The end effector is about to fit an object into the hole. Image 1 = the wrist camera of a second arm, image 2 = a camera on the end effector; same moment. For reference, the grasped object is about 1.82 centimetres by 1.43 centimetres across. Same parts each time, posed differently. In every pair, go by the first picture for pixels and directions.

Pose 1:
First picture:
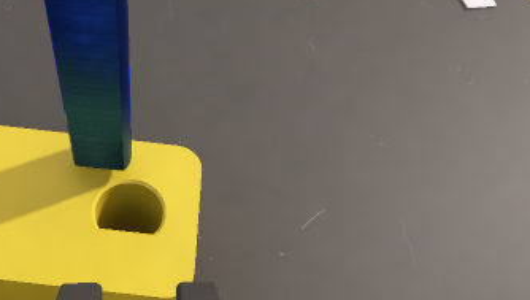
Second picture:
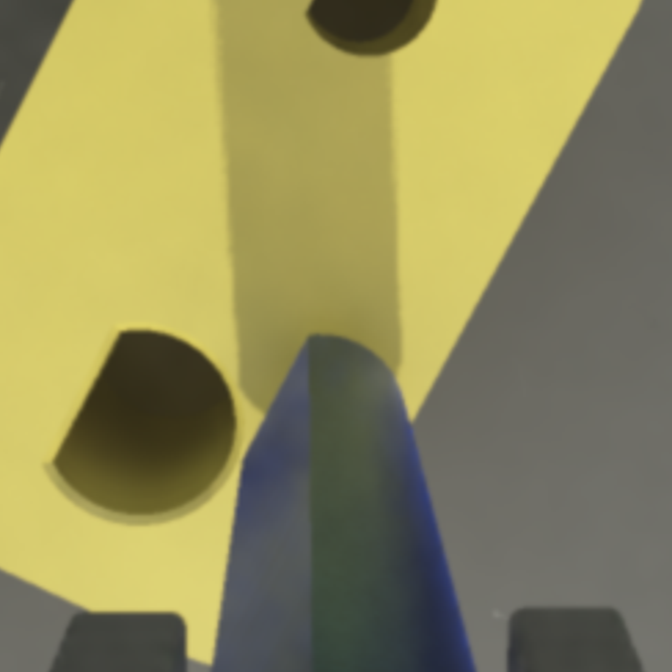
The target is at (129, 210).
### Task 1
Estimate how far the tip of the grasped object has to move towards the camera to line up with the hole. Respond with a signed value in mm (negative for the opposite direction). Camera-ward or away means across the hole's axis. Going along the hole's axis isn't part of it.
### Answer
17.5

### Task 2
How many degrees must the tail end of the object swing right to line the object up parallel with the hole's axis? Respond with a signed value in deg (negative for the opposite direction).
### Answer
2

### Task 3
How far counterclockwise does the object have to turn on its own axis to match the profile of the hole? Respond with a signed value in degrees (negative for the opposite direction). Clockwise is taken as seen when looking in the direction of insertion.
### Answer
0

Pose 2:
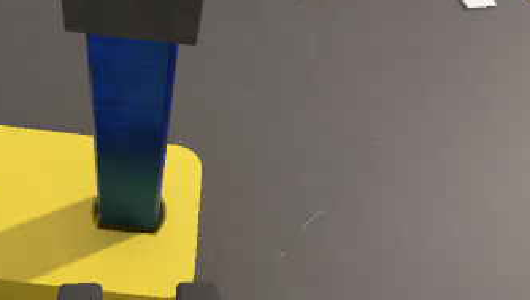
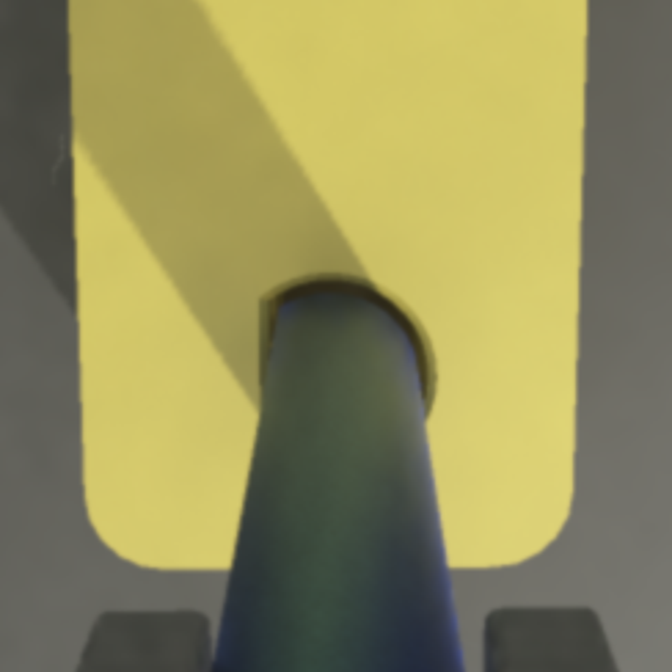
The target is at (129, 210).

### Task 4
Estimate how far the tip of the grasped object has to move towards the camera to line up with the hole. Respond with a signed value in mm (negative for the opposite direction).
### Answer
0.0

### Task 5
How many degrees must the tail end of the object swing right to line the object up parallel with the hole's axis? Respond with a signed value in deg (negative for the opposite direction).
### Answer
0

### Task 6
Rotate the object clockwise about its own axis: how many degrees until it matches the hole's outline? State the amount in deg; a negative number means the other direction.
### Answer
0

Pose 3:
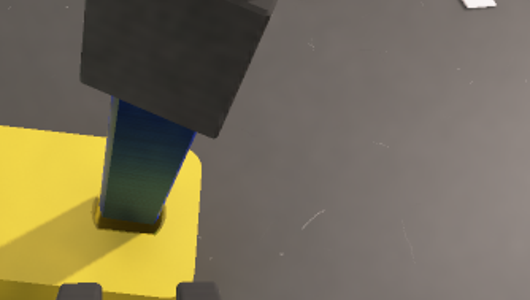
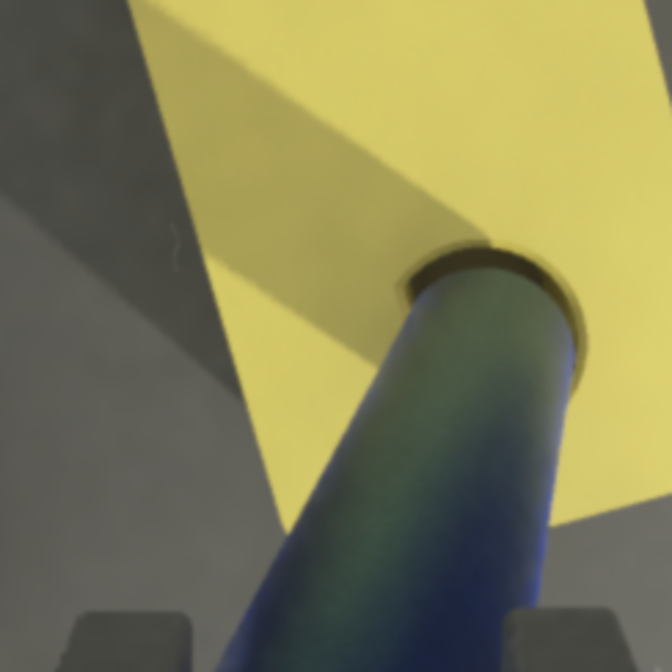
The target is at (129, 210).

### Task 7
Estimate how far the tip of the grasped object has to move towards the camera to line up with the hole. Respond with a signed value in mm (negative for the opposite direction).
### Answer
0.0

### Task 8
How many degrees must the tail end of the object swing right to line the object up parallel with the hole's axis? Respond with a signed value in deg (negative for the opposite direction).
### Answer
-4

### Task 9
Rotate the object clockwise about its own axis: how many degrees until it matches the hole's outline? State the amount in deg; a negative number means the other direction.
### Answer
0
